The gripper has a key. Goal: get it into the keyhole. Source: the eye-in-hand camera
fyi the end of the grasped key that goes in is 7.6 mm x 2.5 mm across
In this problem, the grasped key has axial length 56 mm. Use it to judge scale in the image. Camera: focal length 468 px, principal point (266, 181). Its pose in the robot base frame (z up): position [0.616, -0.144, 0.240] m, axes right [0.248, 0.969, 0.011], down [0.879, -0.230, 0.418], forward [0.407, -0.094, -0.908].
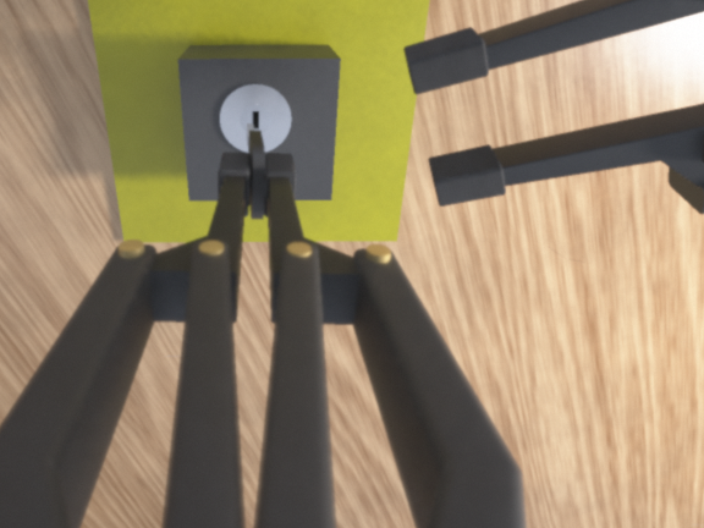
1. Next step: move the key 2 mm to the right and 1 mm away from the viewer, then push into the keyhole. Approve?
No. Tilt the key's tail end 4 degrees to the left, pivoting on its tip. Then make that move, and push it straight in.
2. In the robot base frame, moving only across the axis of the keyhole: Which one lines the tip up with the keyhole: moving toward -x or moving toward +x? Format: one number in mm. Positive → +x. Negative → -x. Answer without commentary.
1
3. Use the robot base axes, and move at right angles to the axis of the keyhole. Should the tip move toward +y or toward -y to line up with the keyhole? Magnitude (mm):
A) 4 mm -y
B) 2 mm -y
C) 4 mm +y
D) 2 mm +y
D
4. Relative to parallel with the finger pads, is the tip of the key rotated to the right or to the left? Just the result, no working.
Left
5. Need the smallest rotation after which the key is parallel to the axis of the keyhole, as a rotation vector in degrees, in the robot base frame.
[4, 0, 0]
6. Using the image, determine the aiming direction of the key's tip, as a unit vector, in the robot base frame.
[-0.01, -0.07, -1.00]
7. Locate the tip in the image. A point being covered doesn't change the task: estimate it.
(249, 130)
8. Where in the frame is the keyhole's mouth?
(255, 119)
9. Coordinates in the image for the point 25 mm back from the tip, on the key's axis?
(252, 152)
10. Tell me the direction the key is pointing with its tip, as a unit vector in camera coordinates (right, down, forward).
[-0.08, -0.41, 0.91]
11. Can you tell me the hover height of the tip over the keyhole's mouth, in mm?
17
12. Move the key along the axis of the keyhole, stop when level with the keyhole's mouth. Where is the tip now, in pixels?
(250, 117)
